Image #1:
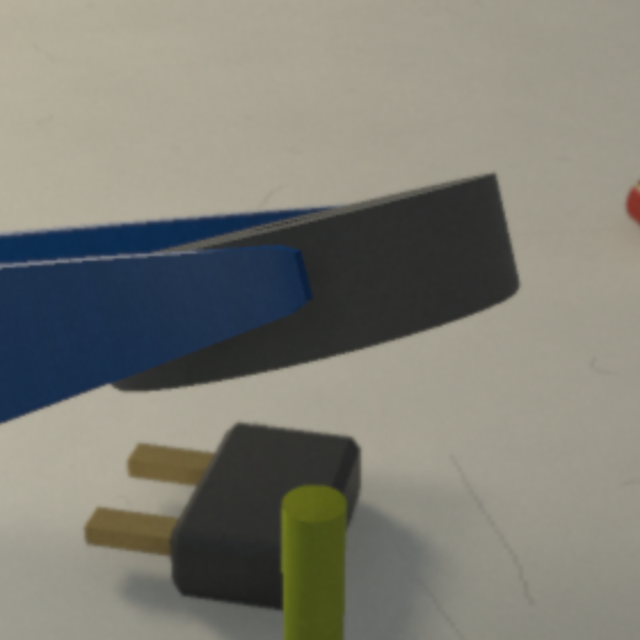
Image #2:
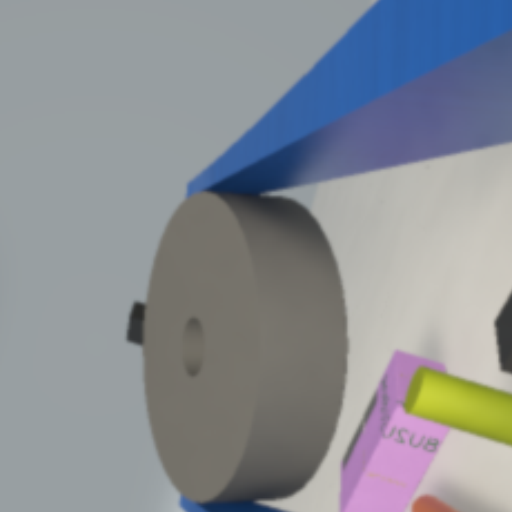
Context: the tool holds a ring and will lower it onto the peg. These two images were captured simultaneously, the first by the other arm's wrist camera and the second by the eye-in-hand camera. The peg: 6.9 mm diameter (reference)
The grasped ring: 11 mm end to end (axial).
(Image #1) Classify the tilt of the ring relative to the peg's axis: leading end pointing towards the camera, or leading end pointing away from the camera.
Towards

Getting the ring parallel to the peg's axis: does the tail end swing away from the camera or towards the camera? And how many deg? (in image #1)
Towards, 22 degrees

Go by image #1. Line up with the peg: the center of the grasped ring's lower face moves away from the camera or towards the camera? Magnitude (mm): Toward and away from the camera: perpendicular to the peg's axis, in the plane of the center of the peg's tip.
Towards, 0.3 mm

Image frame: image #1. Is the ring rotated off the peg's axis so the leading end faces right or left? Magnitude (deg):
Right, 14 degrees
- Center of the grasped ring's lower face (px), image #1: (316, 335)
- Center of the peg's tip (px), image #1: (314, 503)
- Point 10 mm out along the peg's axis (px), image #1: (314, 423)
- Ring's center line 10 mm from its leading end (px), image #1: (291, 235)
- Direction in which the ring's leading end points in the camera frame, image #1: [0.23, 0.96, 0.17]
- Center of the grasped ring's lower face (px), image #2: (270, 348)
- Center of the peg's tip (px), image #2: (413, 389)
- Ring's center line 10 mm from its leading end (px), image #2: (202, 347)
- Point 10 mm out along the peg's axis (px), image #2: (342, 367)
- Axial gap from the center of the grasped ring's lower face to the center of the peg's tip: 20.0 mm
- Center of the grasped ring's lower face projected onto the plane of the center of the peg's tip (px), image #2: (412, 392)
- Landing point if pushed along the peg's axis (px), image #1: (315, 501)
